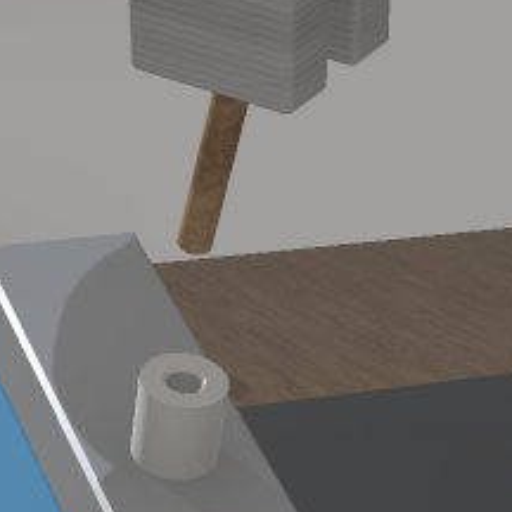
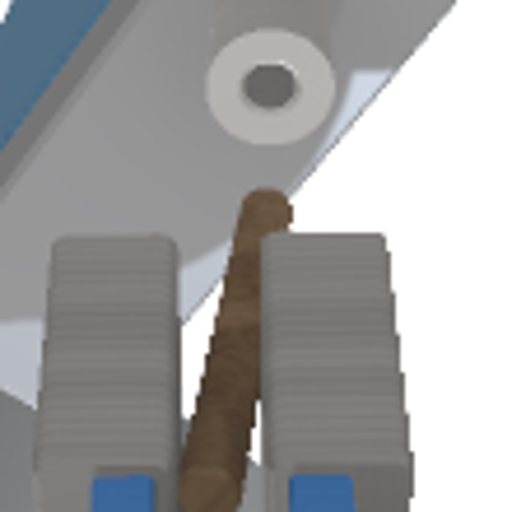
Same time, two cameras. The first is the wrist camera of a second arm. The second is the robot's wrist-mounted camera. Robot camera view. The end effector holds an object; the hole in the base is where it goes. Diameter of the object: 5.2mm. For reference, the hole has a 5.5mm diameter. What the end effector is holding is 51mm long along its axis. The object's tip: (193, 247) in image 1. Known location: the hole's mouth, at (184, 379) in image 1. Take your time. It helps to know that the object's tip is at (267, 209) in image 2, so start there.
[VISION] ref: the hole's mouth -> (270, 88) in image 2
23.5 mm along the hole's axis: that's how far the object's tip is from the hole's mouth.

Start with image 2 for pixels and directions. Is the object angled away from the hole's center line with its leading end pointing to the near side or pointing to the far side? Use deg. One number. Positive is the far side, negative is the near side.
4
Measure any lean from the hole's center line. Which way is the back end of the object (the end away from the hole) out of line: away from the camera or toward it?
Toward it
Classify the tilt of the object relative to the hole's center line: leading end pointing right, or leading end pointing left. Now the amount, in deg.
Right, 5°
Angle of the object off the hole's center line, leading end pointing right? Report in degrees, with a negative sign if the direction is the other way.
5
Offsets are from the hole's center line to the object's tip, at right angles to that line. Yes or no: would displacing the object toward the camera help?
Yes
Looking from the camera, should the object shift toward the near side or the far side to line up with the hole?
Near side
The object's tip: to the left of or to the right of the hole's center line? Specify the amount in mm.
Left, 0.1 mm
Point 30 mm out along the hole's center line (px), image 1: (207, 214)
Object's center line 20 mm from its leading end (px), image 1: (223, 128)
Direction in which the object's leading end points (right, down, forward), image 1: [-0.24, 0.78, 0.58]
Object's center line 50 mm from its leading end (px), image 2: (208, 493)
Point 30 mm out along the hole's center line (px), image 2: (267, 229)
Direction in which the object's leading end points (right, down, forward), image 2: [0.18, -0.48, 0.86]
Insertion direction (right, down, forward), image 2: [0.10, -0.54, 0.84]
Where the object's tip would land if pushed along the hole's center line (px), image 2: (269, 101)
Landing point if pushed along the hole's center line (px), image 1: (176, 375)
